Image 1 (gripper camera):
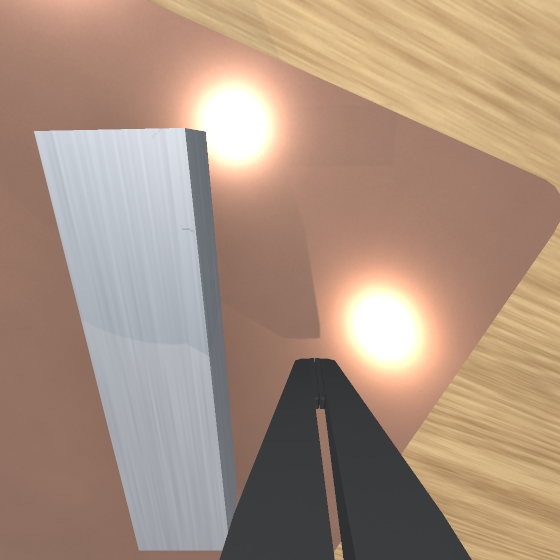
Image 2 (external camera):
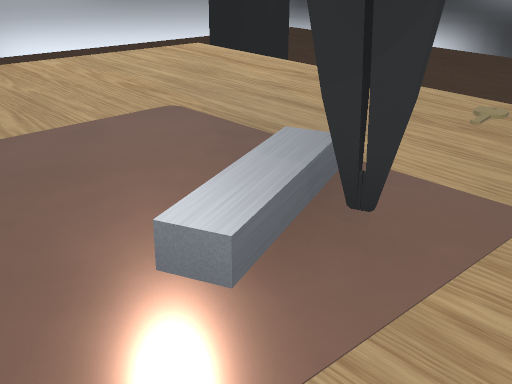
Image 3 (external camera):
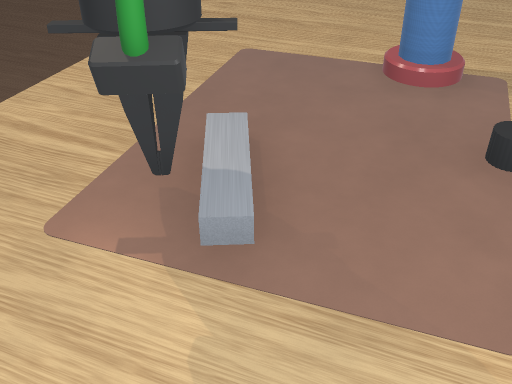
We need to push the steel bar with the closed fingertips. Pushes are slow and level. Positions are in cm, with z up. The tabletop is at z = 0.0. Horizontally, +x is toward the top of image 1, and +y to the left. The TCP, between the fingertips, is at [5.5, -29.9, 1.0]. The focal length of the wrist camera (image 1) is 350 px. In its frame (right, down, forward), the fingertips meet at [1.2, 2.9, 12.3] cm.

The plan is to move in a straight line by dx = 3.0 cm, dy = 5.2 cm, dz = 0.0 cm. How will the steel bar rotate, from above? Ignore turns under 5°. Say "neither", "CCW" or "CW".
CCW

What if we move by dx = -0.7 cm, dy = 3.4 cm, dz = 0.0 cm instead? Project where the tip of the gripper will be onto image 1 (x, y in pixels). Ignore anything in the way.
[218, 379]
